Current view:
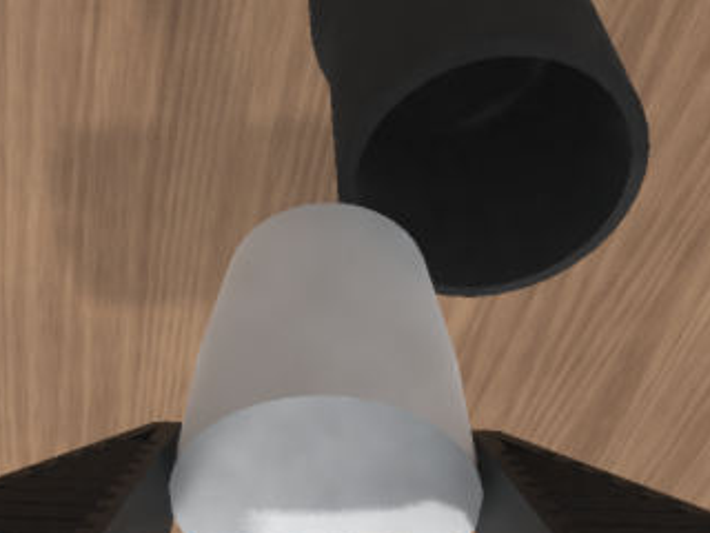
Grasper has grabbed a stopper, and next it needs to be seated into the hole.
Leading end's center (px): [325, 286]
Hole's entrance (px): [489, 182]
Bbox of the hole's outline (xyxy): [354, 57, 631, 286]
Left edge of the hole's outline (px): [355, 208]
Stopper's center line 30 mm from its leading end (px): [322, 481]
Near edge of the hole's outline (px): [480, 59]
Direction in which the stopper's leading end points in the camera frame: [0.11, -0.72, 0.68]

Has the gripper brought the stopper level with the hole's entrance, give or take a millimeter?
Yes
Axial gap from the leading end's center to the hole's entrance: 0.7 mm
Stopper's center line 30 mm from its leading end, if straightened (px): [336, 482]
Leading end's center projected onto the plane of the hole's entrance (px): [325, 282]

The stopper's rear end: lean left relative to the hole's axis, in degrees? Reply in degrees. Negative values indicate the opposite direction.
2

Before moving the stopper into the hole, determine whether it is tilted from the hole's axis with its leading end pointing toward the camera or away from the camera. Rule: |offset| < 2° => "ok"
ok

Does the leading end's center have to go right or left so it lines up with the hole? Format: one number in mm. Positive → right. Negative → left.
19.2

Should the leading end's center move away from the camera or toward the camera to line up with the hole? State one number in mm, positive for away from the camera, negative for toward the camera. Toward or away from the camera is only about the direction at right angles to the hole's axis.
-9.5
